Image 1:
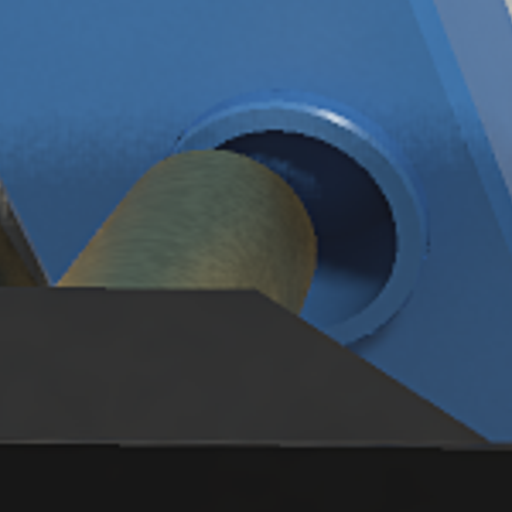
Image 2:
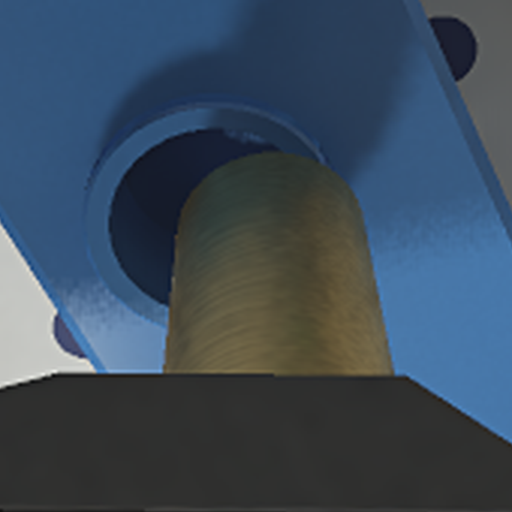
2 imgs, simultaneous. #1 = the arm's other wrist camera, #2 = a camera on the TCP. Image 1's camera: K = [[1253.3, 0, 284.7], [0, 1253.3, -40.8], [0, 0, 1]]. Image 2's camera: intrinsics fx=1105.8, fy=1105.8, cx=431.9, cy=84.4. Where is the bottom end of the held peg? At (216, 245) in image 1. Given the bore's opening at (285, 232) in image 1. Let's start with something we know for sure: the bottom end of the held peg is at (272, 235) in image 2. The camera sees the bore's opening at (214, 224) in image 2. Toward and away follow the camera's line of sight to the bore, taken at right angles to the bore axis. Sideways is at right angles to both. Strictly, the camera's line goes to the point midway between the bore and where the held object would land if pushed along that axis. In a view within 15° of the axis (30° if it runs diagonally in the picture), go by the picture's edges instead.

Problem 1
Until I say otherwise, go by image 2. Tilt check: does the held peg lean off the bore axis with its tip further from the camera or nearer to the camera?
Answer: Nearer

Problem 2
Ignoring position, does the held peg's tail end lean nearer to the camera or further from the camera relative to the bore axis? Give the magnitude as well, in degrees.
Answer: 5.0° further

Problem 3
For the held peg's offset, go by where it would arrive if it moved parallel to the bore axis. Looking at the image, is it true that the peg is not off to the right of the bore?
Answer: No

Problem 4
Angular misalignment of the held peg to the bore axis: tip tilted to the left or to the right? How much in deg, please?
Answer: 1.3° right
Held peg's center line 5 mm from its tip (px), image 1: (199, 274)
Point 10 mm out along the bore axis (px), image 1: (256, 302)
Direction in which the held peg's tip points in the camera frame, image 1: [0.19, -0.22, 0.96]
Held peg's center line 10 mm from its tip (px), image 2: (275, 301)
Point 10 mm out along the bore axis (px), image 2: (213, 277)
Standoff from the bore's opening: 3.1 mm
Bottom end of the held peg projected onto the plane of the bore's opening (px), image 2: (270, 220)
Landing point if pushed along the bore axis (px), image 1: (226, 225)

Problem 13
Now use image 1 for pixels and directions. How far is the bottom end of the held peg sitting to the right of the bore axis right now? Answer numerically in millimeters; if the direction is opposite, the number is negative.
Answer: -4.6

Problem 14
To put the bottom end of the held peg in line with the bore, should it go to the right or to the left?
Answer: Right
